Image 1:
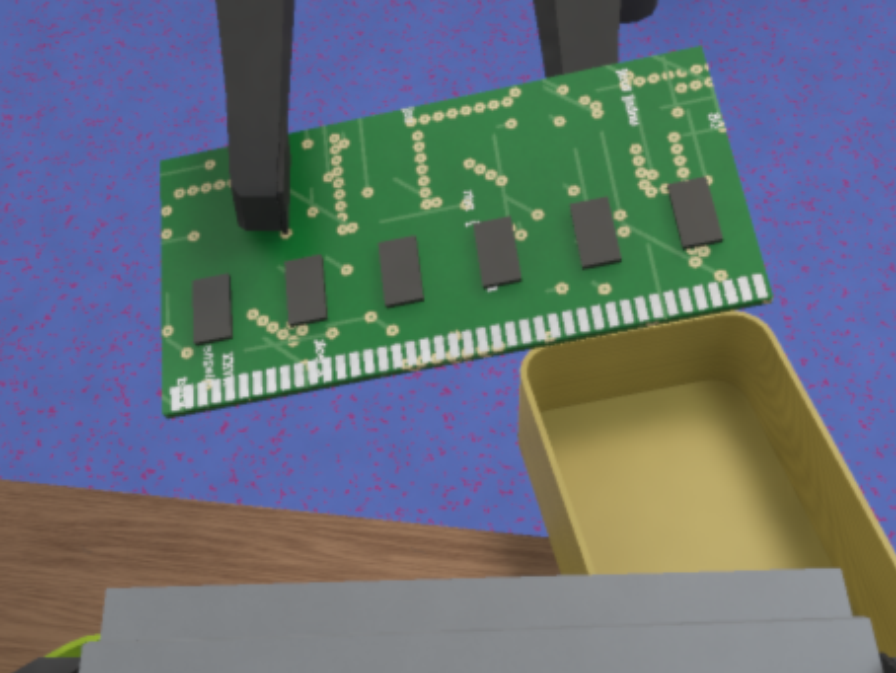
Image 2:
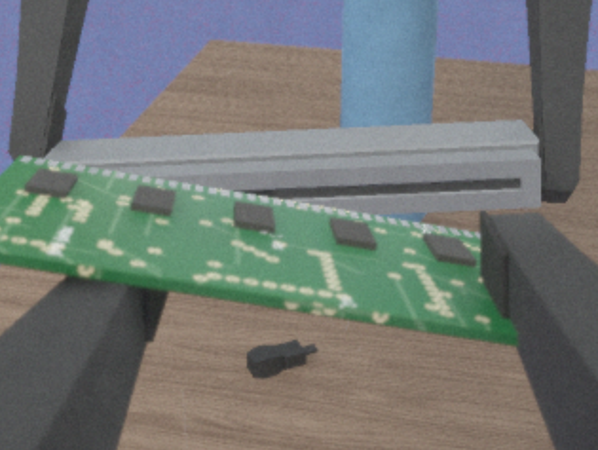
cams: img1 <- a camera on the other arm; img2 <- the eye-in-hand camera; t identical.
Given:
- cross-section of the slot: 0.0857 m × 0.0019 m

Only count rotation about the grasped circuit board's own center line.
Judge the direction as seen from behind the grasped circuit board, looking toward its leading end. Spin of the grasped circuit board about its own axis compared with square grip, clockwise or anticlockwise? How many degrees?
clockwise, 13 degrees
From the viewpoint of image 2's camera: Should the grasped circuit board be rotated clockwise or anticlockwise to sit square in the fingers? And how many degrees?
anticlockwise, 13 degrees
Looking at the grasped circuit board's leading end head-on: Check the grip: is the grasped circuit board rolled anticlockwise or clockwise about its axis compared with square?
anticlockwise
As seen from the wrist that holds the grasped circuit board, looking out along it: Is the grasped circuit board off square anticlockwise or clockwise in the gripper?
clockwise
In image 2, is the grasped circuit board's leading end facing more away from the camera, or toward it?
away
